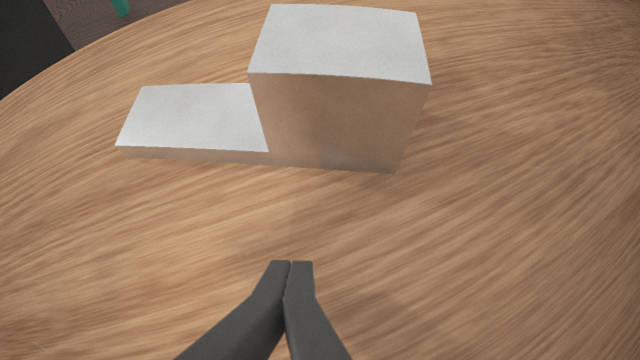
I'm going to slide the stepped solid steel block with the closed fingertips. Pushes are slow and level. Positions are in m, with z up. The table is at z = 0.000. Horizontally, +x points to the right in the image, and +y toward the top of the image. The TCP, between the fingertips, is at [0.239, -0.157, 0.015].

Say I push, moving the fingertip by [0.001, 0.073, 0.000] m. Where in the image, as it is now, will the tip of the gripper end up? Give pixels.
[299, 123]

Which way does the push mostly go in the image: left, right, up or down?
up

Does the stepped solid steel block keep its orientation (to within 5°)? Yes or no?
Yes

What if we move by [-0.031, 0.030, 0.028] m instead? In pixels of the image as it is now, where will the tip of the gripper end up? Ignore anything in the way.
[200, 176]

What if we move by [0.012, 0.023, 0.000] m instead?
[322, 223]
